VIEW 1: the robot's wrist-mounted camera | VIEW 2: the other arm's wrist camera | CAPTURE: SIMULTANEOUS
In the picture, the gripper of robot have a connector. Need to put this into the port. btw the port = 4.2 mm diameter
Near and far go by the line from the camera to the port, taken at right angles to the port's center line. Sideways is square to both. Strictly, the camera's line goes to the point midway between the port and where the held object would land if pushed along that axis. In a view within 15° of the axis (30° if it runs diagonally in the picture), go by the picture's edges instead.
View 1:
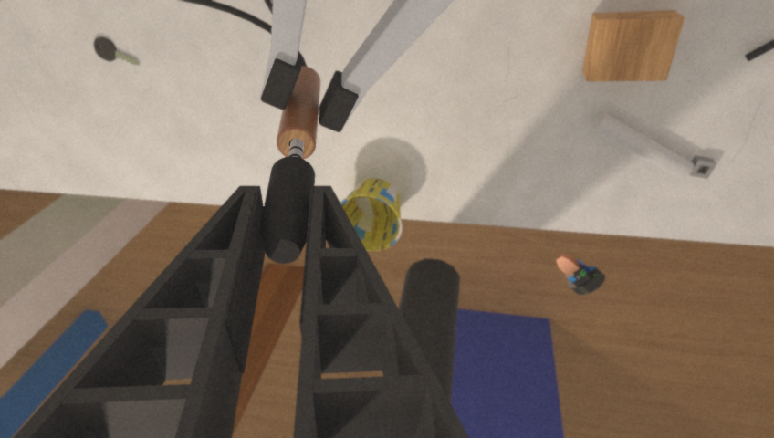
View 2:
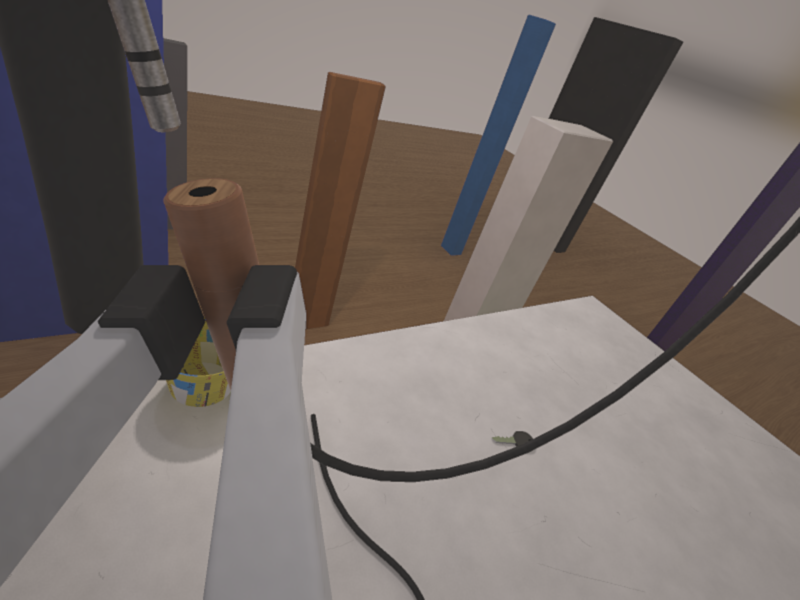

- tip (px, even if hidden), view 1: (297, 143)
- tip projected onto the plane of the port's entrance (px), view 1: (300, 120)
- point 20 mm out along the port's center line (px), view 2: (159, 43)
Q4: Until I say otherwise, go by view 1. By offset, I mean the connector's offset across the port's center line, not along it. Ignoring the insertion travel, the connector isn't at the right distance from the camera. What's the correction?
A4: Move it farther from the camera.
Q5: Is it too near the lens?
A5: Yes
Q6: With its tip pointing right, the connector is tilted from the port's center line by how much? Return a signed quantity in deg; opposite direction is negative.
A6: 0
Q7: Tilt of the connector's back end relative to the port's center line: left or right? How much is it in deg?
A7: 0°
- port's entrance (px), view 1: (296, 144)
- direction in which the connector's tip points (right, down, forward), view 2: [0.00, 0.79, 0.61]
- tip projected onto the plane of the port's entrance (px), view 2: (194, 214)
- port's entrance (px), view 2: (202, 191)
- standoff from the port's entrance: 11.7 mm
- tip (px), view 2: (167, 129)
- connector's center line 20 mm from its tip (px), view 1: (291, 190)
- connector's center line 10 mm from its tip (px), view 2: (137, 35)
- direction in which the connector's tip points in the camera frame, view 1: [-0.07, -0.67, 0.74]
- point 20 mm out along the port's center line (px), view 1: (290, 186)
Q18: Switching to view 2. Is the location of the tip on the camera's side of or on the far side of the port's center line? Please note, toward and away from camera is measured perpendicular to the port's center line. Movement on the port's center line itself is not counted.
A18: camera's side
